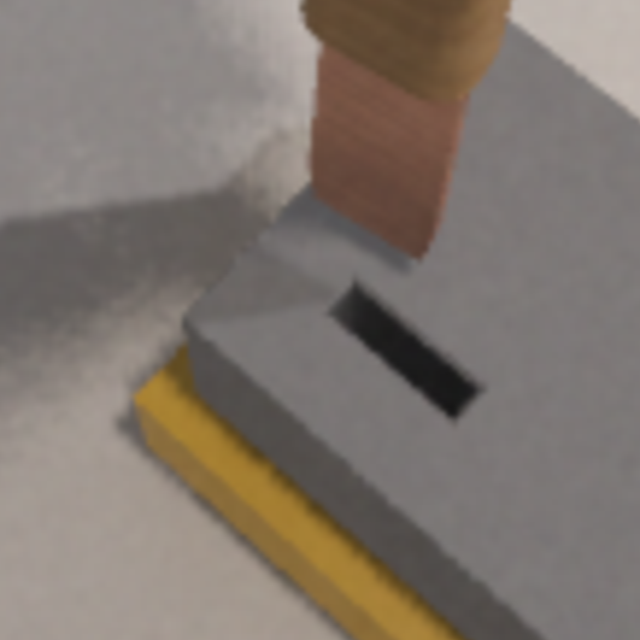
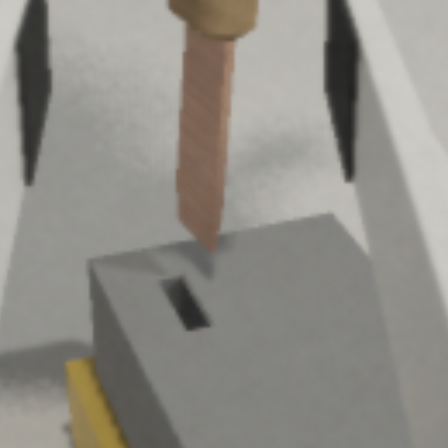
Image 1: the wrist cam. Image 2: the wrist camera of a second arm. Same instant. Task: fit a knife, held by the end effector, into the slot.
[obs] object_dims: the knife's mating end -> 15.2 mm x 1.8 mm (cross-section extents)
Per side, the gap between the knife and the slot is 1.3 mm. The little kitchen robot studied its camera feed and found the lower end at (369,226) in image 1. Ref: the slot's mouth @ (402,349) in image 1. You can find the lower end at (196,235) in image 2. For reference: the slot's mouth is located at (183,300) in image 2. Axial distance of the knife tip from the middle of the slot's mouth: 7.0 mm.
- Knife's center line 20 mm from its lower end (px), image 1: (382,142)
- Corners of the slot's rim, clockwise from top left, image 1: (353,281), (479,387), (452,419), (326,310)
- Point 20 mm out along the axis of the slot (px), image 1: (405,285)
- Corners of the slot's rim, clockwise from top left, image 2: (157,278), (180,273), (210,324), (187,329)
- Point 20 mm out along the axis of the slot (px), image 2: (180,205)
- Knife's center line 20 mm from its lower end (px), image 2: (202,139)
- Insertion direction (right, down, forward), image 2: [0.01, 0.92, 0.39]
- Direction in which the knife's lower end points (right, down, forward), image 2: [-0.07, 0.93, 0.37]
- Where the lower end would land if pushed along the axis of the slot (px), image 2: (197,267)
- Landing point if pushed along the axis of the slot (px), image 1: (369,250)

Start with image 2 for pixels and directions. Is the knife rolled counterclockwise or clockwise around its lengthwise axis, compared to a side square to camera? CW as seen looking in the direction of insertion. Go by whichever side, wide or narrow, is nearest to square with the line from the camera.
Counterclockwise

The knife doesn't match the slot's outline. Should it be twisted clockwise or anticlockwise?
clockwise

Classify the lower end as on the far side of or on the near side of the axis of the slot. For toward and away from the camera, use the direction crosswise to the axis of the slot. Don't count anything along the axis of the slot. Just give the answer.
Far side

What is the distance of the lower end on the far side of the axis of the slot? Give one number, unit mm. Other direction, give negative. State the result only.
+11

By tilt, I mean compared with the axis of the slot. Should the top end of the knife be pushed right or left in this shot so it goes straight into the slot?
Left.

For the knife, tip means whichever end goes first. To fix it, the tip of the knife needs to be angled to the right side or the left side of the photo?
It needs to be angled to the right side.

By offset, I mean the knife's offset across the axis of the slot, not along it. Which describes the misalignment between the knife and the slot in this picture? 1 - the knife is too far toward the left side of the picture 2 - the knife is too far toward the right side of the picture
2

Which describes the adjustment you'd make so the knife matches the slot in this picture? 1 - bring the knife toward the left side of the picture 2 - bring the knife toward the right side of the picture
1
